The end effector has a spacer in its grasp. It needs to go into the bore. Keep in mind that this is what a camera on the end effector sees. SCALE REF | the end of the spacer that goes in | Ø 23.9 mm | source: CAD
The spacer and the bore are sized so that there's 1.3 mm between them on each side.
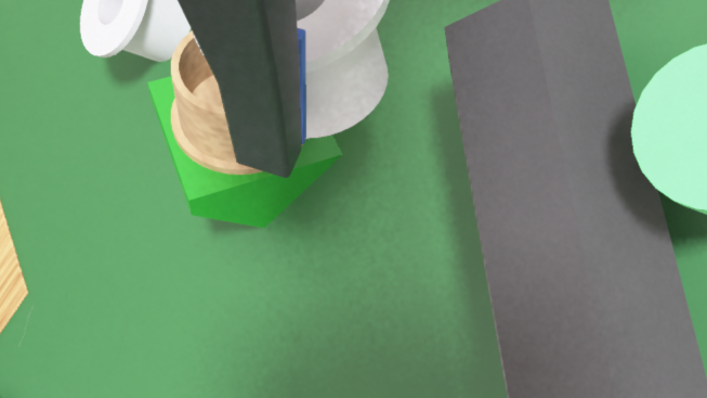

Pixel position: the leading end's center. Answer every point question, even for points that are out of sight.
[321, 85]
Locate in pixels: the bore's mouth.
[238, 63]
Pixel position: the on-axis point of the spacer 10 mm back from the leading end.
[306, 45]
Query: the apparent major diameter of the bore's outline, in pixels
118
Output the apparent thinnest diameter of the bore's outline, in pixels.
86
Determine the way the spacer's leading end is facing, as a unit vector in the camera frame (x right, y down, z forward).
[0.26, 0.60, 0.76]
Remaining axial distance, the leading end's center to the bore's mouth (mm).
26 mm
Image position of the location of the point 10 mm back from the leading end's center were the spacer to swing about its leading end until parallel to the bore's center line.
[323, 45]
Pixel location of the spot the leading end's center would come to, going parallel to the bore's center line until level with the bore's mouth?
[317, 169]
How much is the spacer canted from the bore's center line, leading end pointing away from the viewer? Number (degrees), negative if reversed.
-3
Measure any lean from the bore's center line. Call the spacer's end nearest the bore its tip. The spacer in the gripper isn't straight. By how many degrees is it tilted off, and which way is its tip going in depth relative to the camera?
3°, tip toward the camera
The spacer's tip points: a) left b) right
b
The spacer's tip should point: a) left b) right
a
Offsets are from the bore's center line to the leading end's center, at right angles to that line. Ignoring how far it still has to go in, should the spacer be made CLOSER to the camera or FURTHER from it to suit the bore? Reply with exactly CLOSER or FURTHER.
FURTHER
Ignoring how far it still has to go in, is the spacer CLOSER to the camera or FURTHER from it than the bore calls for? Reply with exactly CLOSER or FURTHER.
CLOSER
